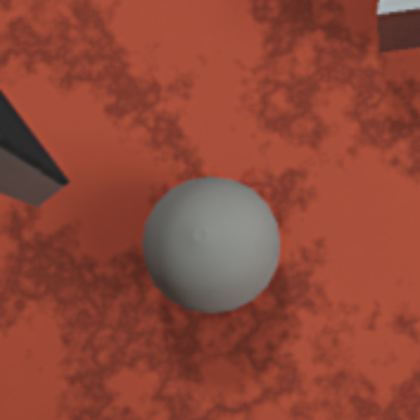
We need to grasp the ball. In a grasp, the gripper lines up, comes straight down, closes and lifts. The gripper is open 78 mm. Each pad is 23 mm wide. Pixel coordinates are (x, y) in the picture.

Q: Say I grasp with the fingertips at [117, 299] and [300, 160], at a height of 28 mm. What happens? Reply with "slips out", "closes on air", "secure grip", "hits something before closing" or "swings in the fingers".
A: secure grip
